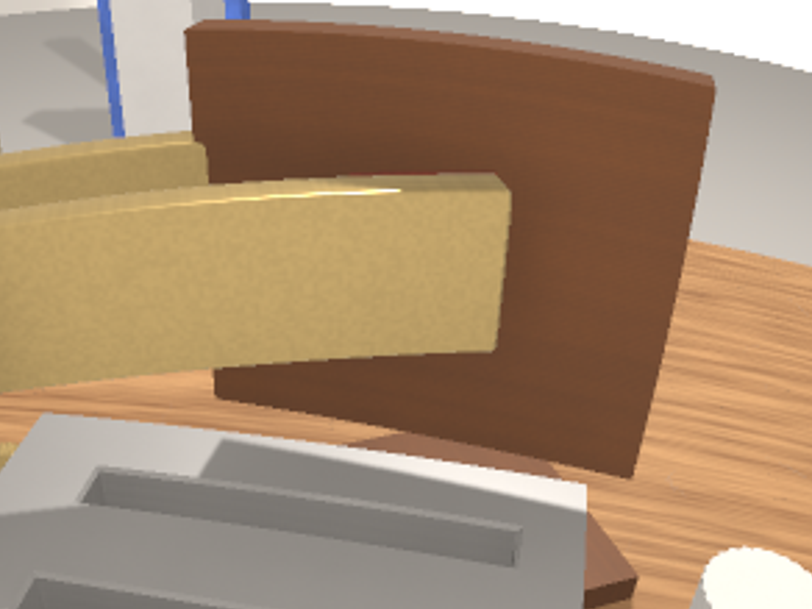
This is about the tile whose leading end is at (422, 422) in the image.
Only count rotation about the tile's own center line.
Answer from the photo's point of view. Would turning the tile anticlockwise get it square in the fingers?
yes
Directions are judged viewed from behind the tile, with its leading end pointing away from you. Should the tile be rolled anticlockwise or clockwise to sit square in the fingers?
anticlockwise
